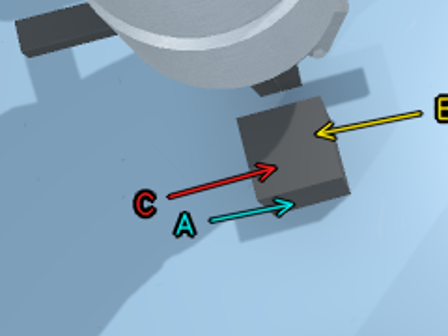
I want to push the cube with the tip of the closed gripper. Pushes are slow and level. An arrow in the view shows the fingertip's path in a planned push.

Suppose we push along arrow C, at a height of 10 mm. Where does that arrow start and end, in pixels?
From (169, 196) to (273, 168)

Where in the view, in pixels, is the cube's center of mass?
(296, 157)

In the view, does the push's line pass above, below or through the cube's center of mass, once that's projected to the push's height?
Through it

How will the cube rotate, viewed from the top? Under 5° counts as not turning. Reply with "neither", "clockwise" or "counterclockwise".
neither
